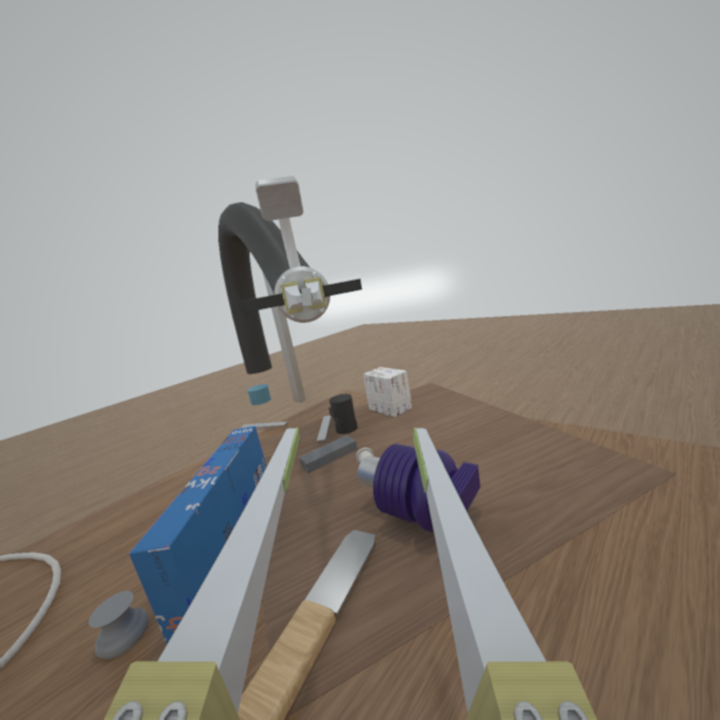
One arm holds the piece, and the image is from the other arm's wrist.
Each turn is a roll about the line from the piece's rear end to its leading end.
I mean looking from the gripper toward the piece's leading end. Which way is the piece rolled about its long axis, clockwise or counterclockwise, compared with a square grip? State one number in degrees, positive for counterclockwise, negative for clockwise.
+9
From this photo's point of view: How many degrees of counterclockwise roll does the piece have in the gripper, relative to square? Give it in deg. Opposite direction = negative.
-9
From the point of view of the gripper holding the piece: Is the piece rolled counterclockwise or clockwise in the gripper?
Counterclockwise
